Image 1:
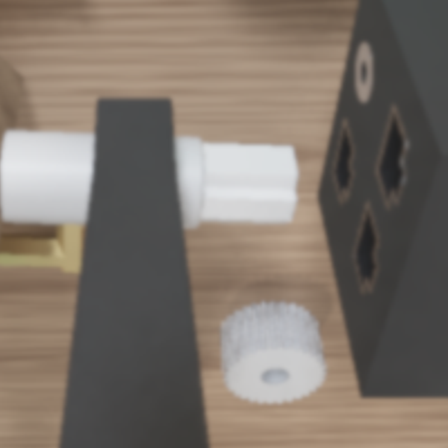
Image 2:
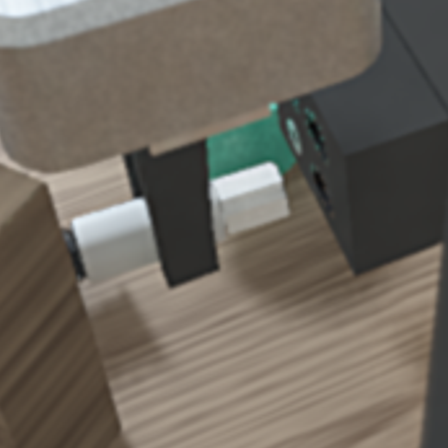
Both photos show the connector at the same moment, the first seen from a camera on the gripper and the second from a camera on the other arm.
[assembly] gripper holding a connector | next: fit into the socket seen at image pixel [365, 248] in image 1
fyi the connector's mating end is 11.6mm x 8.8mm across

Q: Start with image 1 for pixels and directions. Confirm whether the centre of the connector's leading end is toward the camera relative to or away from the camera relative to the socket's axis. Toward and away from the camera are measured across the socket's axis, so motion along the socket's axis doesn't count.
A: away

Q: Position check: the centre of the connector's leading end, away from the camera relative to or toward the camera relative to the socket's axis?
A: away

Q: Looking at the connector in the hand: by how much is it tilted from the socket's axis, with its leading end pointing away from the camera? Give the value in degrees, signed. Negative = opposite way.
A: 1

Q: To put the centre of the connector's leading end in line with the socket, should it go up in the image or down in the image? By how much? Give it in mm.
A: down, 9.8 mm

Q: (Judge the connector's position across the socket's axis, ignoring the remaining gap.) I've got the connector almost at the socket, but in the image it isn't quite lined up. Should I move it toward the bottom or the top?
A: bottom

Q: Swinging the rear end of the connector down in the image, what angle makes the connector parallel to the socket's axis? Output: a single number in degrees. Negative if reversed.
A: 1
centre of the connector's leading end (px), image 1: (290, 186)
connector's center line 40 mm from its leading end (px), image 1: (48, 177)
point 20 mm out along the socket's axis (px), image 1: (236, 247)
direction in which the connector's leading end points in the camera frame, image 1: [1.00, 0.04, 0.03]
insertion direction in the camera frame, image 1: [1.00, 0.01, 0.01]
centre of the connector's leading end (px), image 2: (281, 188)
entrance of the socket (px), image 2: (316, 137)
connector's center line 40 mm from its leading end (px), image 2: (111, 242)
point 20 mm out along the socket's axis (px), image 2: (234, 165)
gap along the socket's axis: 9.9 mm
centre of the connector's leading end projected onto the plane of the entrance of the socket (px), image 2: (320, 174)
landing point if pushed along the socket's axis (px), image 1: (349, 186)

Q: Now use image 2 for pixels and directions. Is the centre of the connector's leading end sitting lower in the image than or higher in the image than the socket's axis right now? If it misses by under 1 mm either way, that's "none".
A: lower

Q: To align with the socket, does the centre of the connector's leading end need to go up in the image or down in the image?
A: up
